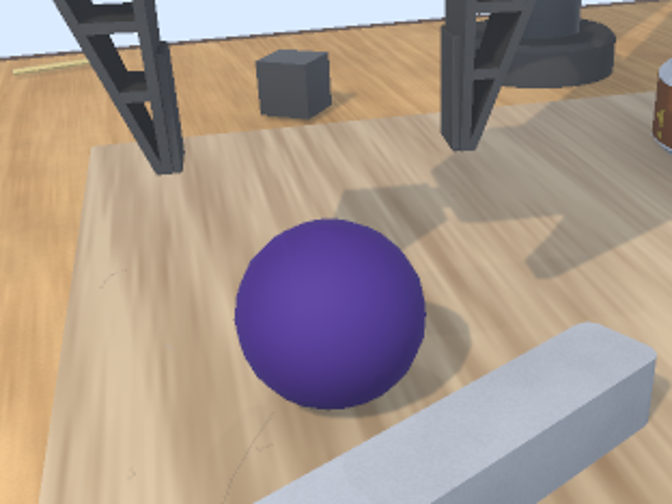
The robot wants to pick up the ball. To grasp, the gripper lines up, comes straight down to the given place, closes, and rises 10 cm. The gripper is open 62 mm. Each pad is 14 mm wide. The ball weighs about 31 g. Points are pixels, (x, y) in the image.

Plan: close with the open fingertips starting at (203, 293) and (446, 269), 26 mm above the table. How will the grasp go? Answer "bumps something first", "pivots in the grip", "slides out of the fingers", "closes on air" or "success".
success
